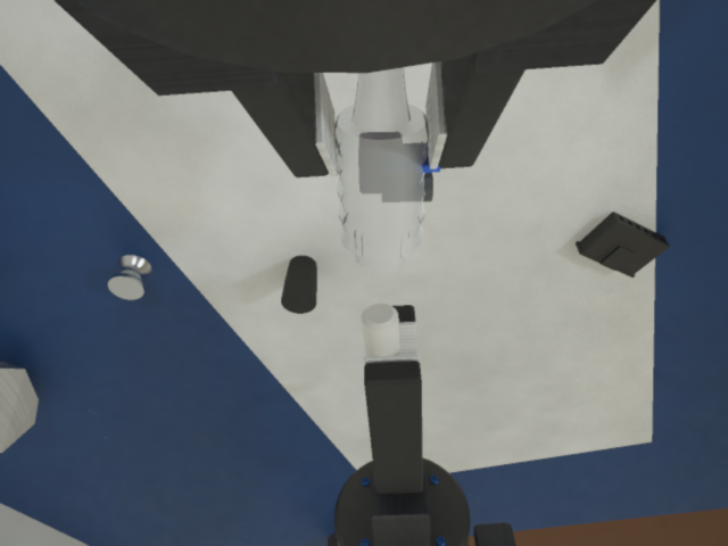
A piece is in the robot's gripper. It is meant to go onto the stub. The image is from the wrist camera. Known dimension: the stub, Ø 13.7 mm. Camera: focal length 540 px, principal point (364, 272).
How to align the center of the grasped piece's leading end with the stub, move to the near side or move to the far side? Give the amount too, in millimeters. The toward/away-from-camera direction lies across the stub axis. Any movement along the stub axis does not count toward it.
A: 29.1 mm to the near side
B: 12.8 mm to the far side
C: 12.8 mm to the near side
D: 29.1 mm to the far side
C
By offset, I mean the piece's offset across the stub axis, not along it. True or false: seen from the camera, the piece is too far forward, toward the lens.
False
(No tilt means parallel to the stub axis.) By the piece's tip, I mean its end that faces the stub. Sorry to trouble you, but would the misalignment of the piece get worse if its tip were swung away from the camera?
No
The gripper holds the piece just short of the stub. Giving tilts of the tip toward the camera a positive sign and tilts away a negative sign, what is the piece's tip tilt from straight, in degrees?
+2°
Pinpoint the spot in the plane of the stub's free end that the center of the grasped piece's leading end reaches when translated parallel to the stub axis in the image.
(384, 288)
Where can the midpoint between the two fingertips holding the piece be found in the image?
(381, 140)
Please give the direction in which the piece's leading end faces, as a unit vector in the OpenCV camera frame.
[0.02, 0.76, 0.65]
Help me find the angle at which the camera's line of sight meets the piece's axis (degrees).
51
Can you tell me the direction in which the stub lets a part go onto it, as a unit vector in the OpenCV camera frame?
[0.07, 0.74, 0.67]
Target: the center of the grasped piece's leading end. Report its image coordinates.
(381, 254)
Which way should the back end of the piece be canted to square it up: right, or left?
It should be canted left.
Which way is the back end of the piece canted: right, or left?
It's canted right.
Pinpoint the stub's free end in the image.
(379, 313)
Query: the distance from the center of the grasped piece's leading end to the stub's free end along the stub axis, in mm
17.2
